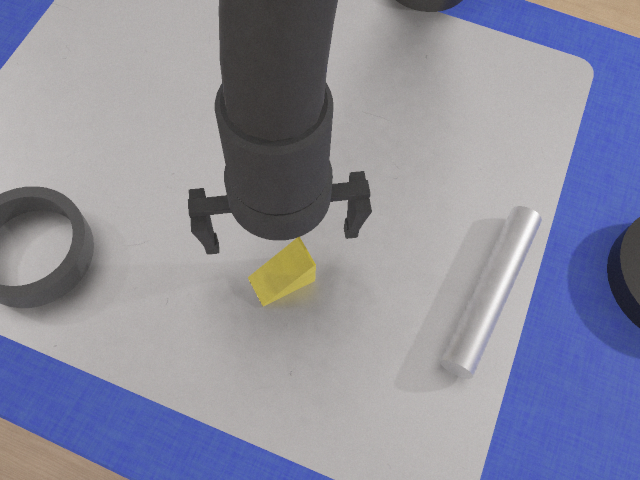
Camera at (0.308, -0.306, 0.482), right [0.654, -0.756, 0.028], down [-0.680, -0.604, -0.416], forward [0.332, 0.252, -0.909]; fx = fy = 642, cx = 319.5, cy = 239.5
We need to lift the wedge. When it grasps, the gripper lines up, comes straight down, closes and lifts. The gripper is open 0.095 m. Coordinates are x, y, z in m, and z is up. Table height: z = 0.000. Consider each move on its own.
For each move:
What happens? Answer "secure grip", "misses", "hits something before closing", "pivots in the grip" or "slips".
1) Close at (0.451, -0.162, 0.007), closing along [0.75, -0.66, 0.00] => slips
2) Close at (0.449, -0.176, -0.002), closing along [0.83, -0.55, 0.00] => hits something before closing
